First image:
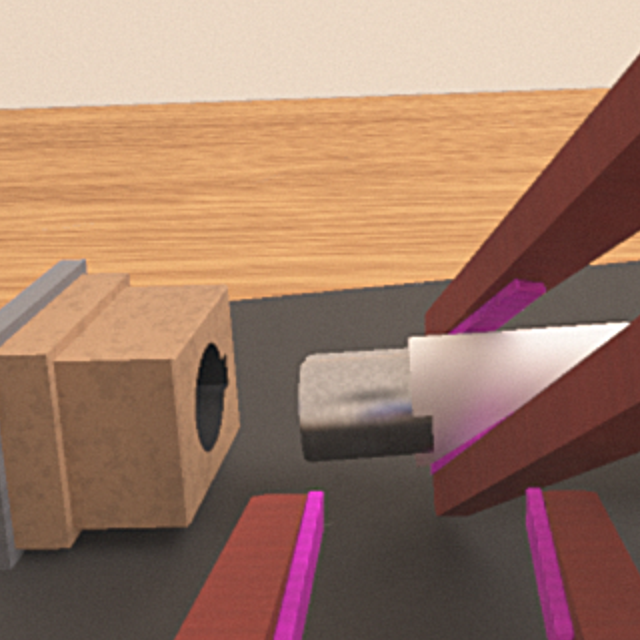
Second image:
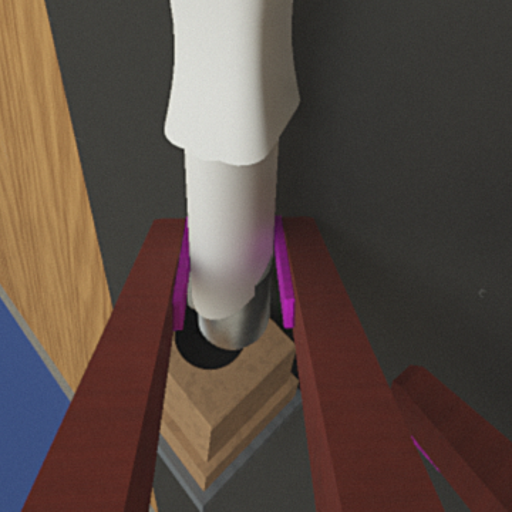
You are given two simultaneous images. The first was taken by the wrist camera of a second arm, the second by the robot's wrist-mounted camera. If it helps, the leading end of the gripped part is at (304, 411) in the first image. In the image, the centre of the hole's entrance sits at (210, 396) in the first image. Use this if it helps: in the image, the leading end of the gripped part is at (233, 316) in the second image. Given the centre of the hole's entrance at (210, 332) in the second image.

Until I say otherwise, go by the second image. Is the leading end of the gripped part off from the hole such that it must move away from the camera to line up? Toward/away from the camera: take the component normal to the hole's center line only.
Yes
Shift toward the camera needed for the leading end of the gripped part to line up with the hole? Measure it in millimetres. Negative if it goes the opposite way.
-5
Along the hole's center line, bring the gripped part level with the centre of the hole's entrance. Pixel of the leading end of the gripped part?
(228, 355)
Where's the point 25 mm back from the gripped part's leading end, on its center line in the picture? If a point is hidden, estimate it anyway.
(234, 241)
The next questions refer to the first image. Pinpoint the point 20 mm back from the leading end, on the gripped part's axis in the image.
(430, 402)
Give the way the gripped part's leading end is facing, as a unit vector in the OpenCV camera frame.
[-1.00, 0.05, -0.07]
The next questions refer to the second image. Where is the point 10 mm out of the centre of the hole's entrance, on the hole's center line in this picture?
(212, 310)
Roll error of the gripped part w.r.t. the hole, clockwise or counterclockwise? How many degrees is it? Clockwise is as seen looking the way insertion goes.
21.5° counterclockwise
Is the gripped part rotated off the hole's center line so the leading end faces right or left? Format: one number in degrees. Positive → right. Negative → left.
4.5
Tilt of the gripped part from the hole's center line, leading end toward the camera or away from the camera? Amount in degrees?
4.1° toward
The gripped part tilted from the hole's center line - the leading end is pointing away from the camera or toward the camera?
Toward
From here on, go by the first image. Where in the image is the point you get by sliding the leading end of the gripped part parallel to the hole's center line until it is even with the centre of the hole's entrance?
(198, 413)
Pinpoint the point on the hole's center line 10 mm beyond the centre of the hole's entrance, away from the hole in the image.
(270, 395)
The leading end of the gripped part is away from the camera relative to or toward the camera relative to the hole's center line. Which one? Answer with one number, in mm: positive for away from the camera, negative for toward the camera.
-6
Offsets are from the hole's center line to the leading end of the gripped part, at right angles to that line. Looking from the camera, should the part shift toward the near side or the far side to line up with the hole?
Far side
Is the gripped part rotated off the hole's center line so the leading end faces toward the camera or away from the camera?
Toward
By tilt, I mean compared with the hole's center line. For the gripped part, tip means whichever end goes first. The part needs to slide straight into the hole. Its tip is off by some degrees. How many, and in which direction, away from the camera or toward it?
5.5 degrees, toward the camera.
